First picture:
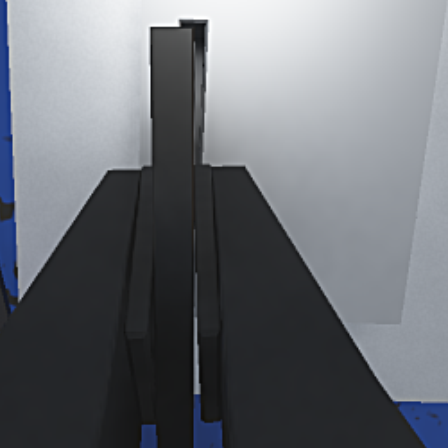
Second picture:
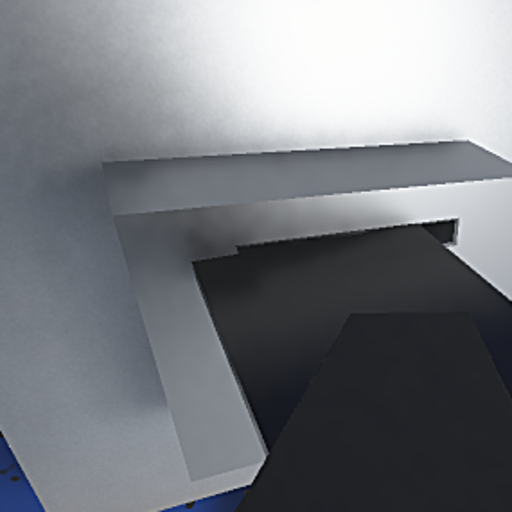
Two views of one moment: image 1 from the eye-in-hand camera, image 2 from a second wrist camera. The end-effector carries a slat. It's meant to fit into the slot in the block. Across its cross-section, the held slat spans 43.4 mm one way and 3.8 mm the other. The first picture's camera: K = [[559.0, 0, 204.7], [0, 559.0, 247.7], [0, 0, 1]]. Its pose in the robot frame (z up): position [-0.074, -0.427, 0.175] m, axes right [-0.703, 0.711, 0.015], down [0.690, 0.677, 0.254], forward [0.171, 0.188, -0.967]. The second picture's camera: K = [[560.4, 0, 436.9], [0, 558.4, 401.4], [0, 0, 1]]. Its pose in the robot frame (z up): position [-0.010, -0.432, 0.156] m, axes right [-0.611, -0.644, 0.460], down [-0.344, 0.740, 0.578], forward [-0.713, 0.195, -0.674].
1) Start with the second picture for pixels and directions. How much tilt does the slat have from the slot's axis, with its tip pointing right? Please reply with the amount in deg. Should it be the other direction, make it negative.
0
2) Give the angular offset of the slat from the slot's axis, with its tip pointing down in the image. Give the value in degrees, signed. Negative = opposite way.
0
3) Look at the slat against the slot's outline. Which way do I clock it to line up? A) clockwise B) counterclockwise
A
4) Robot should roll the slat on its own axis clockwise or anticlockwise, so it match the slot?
clockwise
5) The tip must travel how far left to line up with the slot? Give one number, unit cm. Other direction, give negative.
-0.85
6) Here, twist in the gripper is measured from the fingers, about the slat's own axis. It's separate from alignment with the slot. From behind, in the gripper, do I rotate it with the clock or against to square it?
against
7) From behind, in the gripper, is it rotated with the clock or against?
with
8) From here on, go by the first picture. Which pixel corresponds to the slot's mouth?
(189, 136)
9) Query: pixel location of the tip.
(186, 177)
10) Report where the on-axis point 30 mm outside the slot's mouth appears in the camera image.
(186, 148)
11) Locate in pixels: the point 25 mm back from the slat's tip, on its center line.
(183, 196)
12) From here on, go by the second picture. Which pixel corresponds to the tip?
(314, 250)
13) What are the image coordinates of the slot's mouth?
(356, 245)
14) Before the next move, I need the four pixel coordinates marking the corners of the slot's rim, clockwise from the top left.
(237, 248), (456, 220), (454, 243), (241, 273)
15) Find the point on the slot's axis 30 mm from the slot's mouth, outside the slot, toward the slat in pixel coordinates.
(424, 318)
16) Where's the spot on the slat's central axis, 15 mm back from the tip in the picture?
(341, 285)
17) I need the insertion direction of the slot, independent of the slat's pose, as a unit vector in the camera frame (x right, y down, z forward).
[-0.46, -0.58, 0.67]
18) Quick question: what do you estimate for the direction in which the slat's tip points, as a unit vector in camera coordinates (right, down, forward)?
[-0.46, -0.58, 0.67]
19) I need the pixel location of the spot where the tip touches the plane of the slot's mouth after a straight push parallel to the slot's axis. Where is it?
(314, 250)
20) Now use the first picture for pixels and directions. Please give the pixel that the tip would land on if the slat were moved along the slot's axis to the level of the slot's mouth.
(186, 177)
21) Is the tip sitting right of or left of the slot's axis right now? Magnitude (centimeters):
0.06 cm left
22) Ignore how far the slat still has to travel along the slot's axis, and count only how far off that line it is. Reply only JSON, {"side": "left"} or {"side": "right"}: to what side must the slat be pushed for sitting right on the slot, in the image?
{"side": "right"}
